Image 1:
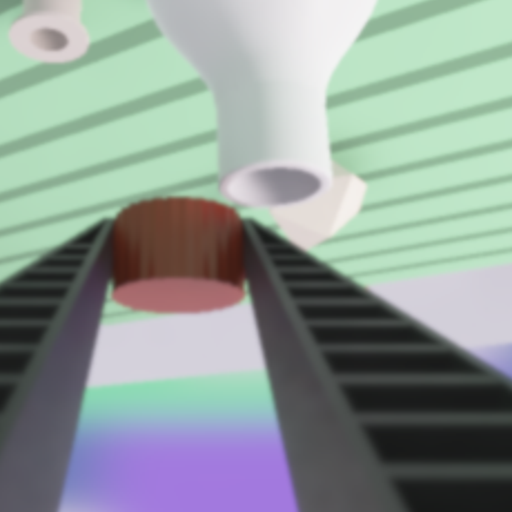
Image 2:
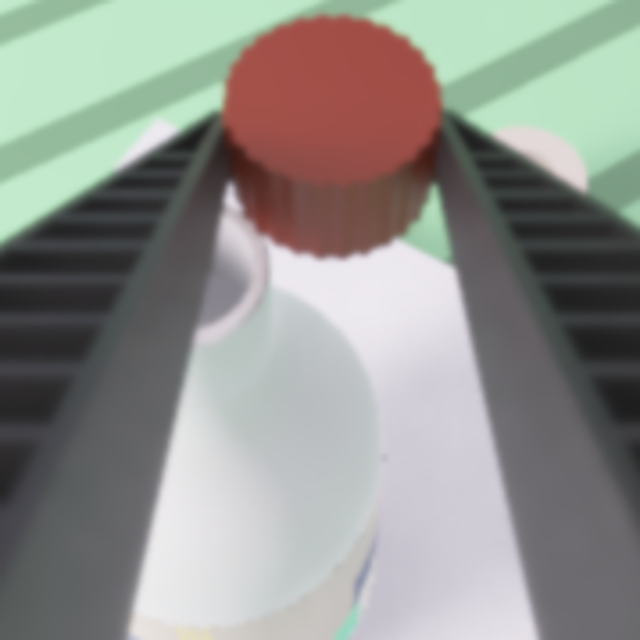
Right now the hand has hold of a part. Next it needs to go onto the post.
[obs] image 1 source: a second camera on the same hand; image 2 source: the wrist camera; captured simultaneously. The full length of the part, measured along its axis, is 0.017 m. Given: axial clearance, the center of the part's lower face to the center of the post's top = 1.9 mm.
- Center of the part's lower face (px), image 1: (178,221)
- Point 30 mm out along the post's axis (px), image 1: (284,332)
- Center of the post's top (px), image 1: (274,187)
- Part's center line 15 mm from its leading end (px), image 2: (332,105)
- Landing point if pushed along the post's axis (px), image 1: (178,213)
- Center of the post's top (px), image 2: (183,267)
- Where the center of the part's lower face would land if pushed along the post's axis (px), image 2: (332,180)
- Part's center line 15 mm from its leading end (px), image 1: (178,286)
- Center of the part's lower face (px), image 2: (332,172)
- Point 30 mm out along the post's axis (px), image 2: (157,131)

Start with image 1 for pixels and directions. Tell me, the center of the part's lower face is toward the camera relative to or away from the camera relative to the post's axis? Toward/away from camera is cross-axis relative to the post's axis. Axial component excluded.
Away

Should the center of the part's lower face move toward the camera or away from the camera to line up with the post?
Toward

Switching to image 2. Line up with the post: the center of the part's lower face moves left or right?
Left

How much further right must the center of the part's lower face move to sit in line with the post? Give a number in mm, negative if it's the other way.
-21

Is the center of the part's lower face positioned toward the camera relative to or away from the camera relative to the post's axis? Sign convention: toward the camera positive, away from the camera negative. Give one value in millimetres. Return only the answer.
-12

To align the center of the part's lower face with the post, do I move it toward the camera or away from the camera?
Toward
